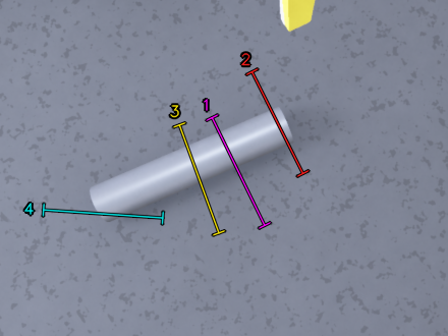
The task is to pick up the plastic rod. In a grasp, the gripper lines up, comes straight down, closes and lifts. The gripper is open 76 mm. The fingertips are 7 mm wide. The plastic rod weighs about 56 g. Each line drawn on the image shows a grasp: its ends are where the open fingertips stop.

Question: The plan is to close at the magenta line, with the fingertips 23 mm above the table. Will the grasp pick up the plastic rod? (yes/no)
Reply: no
